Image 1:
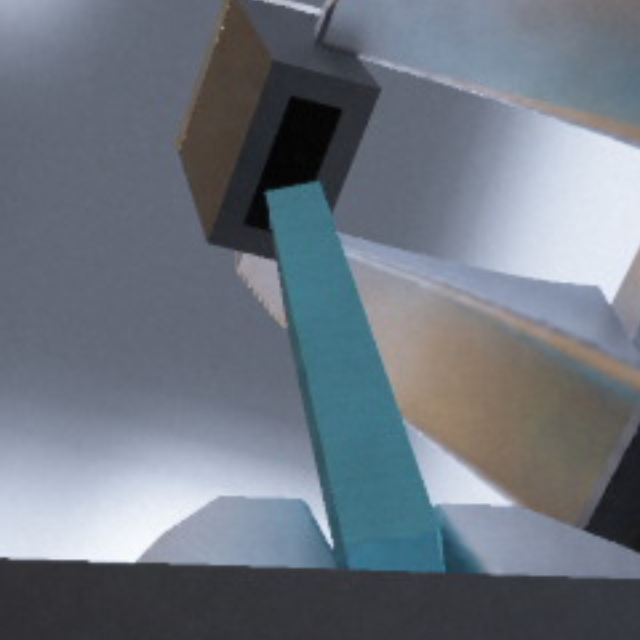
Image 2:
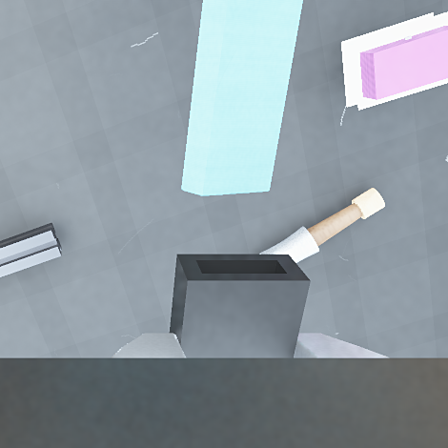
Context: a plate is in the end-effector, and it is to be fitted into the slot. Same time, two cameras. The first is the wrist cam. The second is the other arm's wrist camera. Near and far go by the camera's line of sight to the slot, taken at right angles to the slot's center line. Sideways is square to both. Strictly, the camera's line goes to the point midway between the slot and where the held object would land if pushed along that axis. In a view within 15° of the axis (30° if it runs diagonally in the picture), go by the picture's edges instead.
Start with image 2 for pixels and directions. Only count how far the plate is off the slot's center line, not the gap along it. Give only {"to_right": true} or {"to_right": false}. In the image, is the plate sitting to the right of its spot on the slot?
{"to_right": false}
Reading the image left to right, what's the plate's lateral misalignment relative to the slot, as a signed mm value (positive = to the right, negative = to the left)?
-4.7 mm
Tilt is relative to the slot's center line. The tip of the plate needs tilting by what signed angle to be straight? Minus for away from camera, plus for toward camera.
-6°
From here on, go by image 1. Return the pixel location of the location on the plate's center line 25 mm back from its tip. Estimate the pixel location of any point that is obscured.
(322, 328)
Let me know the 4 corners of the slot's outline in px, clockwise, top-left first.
(290, 95), (343, 109), (293, 237), (242, 224)
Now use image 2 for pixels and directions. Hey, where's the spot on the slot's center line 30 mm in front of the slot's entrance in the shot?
(266, 102)
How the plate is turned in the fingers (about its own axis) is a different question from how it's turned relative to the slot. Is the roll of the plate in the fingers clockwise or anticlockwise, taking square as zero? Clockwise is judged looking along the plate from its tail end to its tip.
Anticlockwise
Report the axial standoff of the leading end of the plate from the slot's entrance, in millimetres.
15.1
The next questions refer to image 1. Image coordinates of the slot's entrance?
(292, 168)
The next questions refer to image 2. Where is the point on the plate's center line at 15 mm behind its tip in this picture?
(238, 101)
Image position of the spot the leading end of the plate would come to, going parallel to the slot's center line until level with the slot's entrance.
(215, 267)
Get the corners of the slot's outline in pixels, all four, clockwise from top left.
(196, 260), (277, 260), (287, 273), (202, 273)
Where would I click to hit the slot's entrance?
(240, 266)
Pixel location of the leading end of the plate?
(225, 190)
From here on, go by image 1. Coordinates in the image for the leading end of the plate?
(302, 253)
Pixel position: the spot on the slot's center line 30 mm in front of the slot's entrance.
(338, 259)
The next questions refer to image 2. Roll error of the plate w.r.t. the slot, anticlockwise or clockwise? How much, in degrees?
28° anticlockwise
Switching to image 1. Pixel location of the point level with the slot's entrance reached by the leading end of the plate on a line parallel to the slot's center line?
(281, 208)
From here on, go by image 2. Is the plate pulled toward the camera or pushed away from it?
pulled
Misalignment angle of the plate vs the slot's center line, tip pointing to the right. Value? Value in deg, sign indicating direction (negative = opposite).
-1
